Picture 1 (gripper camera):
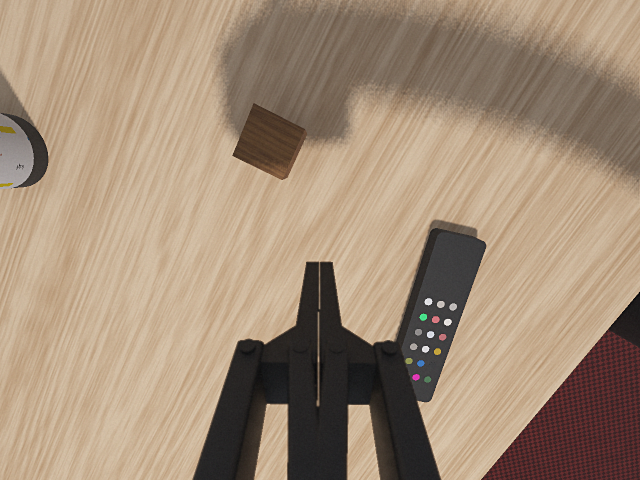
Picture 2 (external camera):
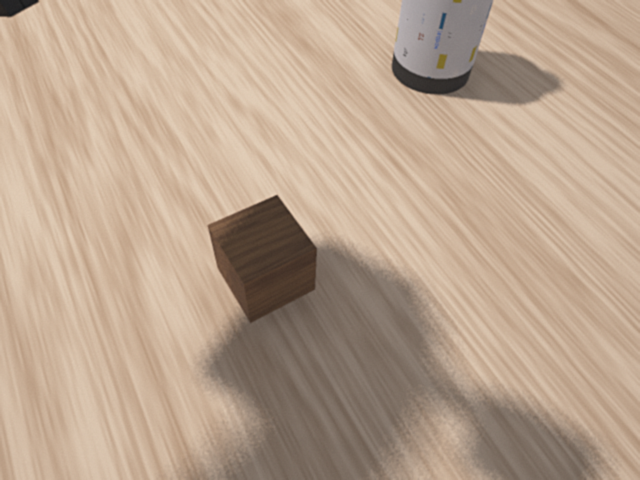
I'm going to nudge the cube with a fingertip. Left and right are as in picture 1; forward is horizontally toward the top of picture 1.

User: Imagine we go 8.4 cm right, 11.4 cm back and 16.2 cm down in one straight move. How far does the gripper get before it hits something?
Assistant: About 19.4 cm
